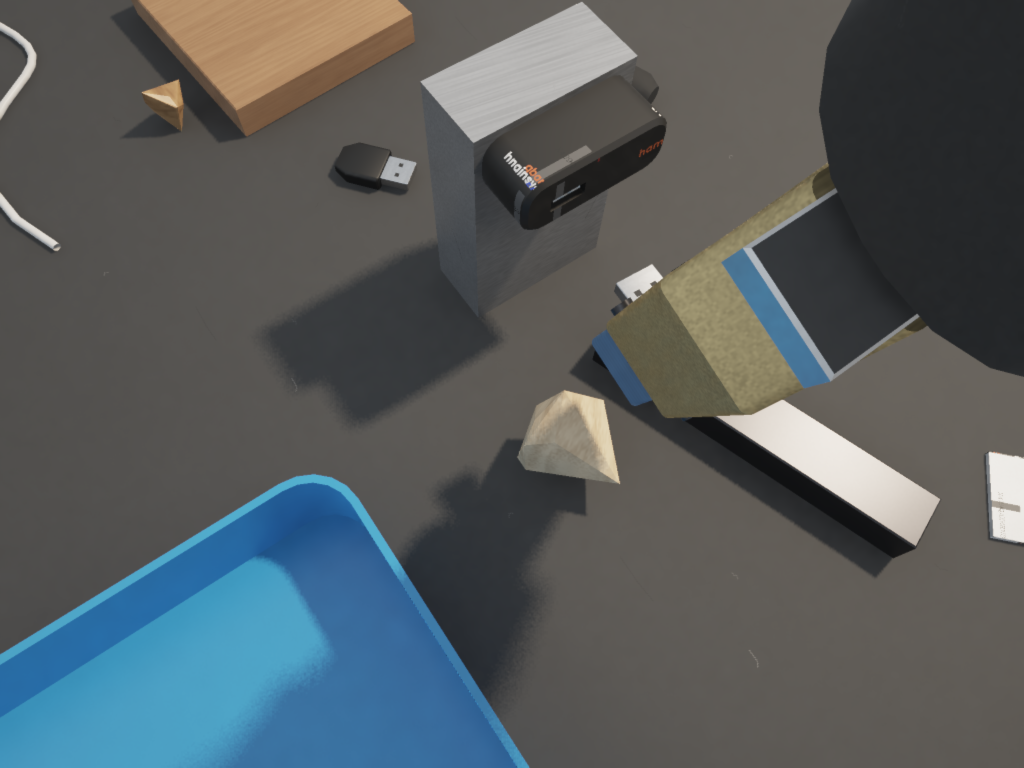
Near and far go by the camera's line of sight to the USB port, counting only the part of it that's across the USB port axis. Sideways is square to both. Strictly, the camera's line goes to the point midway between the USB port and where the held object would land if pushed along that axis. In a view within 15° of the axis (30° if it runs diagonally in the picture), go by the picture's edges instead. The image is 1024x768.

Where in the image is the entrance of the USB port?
[568, 197]
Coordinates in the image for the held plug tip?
[632, 277]
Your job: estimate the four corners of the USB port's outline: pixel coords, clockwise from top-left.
[551, 201], [586, 182], [584, 192], [550, 212]
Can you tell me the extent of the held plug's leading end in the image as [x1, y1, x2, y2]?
[613, 263, 652, 291]
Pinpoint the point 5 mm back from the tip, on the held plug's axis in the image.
[643, 291]
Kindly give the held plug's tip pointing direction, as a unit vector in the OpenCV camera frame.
[-0.52, -0.78, 0.34]
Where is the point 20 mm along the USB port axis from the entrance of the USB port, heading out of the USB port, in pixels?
[611, 245]
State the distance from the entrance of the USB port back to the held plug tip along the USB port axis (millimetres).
32.0 mm
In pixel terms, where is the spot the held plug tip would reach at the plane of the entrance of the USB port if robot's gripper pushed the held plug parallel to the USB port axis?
[562, 198]
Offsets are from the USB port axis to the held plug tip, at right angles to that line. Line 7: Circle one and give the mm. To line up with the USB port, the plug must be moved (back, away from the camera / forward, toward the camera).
Back, away from the camera, 2.0 mm
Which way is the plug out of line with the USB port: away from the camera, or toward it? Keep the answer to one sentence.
It is out of line toward the camera.
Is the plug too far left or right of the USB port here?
left
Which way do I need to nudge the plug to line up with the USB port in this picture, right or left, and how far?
Right, 1.4 mm
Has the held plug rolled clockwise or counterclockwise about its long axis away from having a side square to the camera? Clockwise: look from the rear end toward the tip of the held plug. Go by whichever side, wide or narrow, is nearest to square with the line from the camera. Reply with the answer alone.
Clockwise
